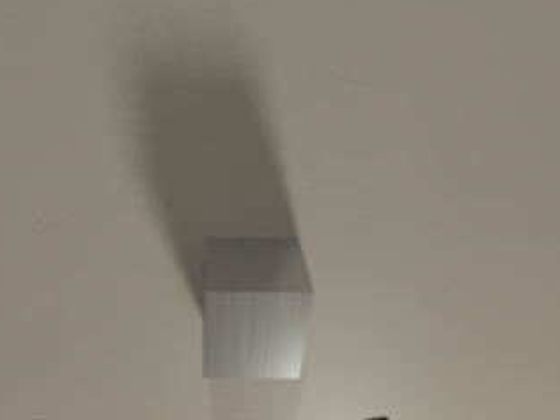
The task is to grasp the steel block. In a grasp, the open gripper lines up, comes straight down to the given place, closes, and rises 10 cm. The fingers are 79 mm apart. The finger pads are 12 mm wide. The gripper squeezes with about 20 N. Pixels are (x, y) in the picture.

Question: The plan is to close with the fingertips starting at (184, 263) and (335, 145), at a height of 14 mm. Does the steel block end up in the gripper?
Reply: No.
